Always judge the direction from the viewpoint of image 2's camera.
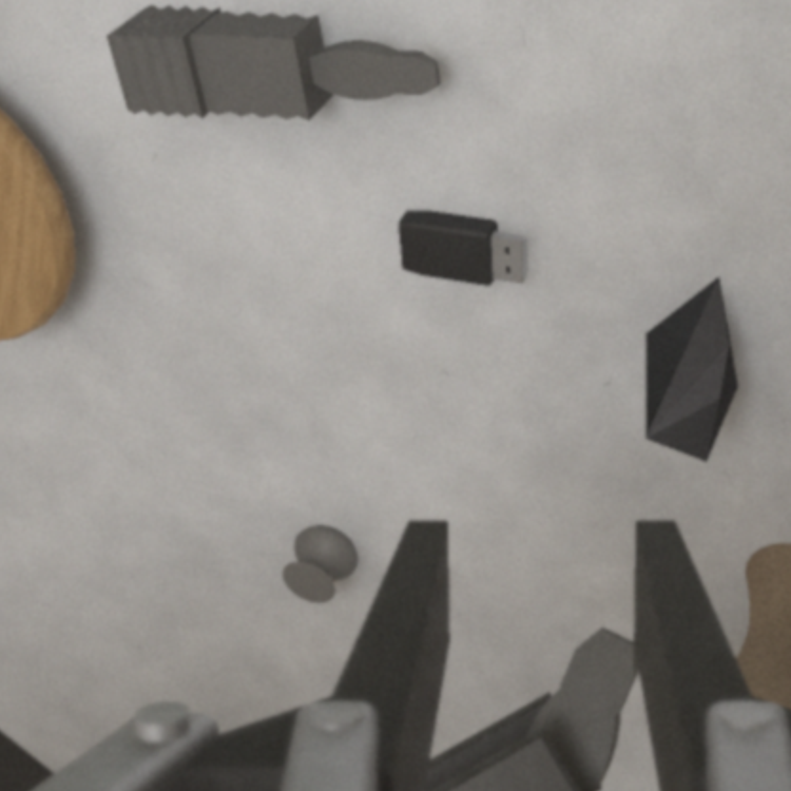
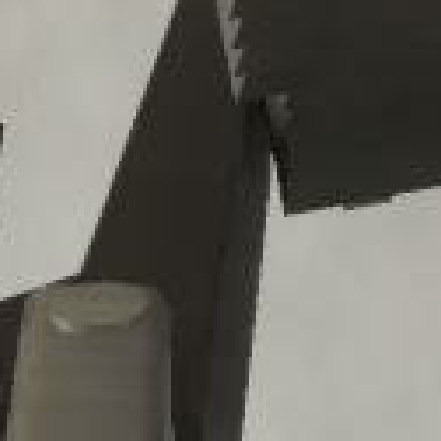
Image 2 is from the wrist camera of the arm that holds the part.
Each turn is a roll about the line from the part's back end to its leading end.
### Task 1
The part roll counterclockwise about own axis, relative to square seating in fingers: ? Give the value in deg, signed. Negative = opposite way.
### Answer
11
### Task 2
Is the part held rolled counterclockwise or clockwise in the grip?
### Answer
counterclockwise
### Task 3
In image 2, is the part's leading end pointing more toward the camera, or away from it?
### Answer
away
